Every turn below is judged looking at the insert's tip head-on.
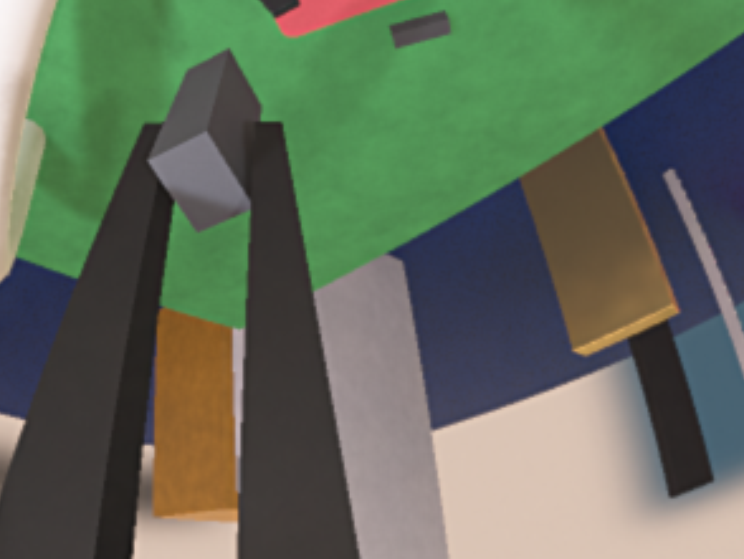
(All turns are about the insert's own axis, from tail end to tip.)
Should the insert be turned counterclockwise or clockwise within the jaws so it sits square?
counterclockwise

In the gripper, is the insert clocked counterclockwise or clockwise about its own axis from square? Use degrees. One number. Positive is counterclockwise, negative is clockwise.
-27
